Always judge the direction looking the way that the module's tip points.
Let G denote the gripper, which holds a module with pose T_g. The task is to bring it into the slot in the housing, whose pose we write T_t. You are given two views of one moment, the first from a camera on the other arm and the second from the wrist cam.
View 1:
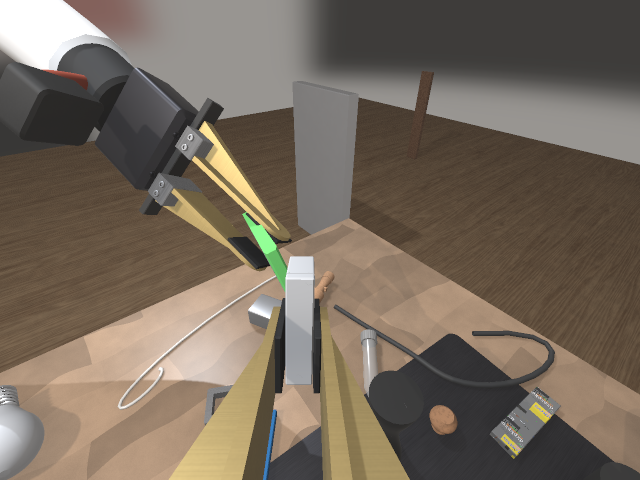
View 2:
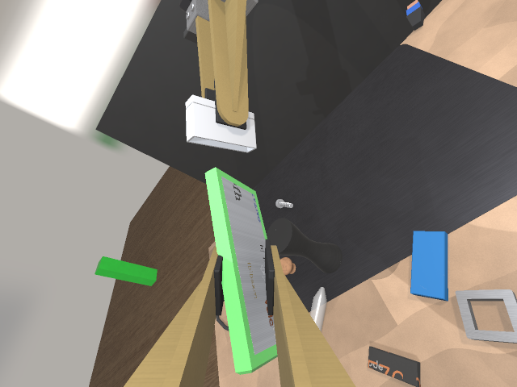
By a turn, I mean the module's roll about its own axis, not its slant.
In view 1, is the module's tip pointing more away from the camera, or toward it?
toward
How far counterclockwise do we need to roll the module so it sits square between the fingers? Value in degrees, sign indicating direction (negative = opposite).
-31
